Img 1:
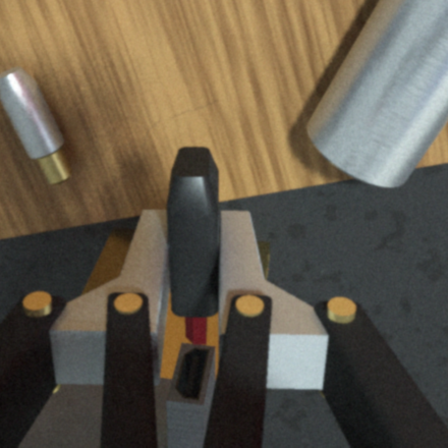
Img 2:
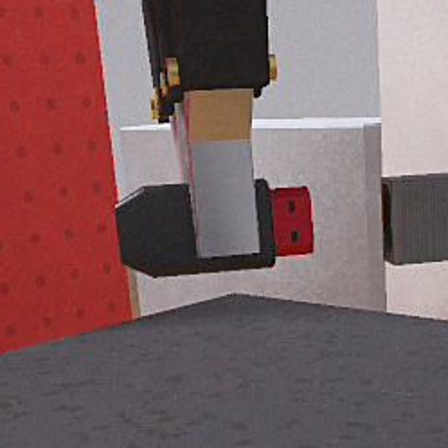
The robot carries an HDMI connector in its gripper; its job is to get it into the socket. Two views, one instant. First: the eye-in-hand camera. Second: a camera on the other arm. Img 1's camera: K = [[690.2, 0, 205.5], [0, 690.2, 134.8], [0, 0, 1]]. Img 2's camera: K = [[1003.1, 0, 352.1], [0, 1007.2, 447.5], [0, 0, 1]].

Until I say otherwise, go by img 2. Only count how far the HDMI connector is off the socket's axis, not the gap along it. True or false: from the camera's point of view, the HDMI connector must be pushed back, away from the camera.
False

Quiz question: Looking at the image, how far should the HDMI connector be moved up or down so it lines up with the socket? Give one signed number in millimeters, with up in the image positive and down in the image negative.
-1.5 mm

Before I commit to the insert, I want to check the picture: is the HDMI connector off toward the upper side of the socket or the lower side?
It's off toward the upper side in the picture.
